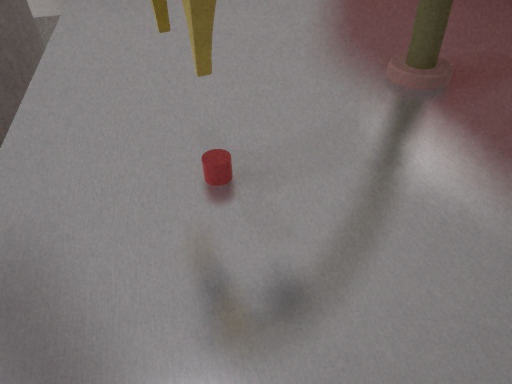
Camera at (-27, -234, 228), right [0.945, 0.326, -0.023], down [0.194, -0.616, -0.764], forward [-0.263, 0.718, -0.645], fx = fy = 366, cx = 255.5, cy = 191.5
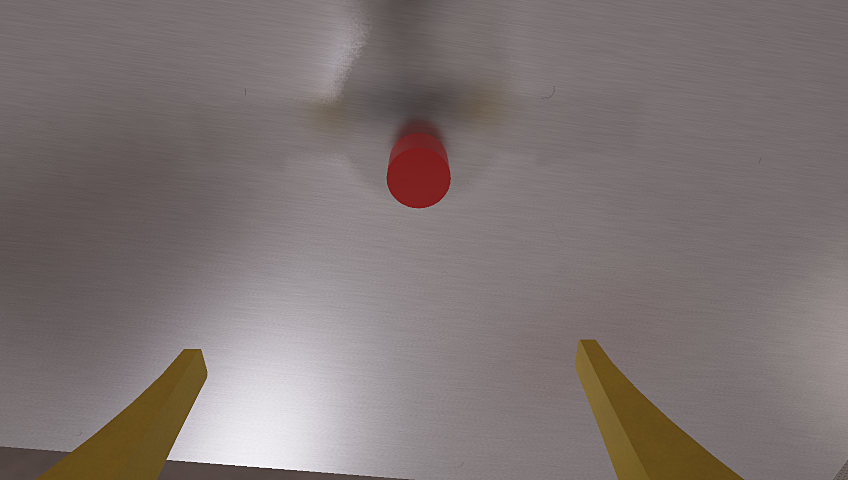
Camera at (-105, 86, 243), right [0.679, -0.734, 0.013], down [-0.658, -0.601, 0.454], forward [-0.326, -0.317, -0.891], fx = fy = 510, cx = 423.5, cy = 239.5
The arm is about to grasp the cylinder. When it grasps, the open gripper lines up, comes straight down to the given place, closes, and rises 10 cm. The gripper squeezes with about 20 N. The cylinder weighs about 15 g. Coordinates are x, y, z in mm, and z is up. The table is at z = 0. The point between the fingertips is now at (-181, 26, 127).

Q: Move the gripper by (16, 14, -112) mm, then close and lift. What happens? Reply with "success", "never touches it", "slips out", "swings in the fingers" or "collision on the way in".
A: success
